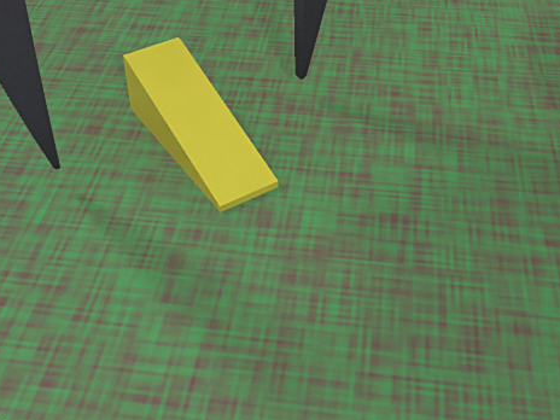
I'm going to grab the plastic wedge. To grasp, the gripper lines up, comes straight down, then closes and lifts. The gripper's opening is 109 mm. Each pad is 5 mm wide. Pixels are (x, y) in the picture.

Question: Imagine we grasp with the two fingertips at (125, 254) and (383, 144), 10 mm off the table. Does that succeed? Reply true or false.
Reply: false
